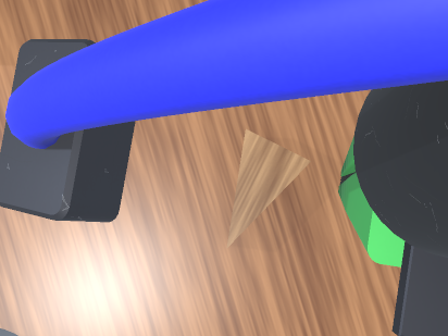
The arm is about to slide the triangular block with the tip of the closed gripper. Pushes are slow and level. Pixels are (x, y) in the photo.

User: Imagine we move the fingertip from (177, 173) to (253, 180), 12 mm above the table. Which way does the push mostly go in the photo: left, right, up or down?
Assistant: right

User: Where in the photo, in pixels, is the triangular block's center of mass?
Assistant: (260, 180)

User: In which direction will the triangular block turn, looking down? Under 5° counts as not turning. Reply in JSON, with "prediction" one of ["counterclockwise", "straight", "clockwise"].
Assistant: {"prediction": "straight"}
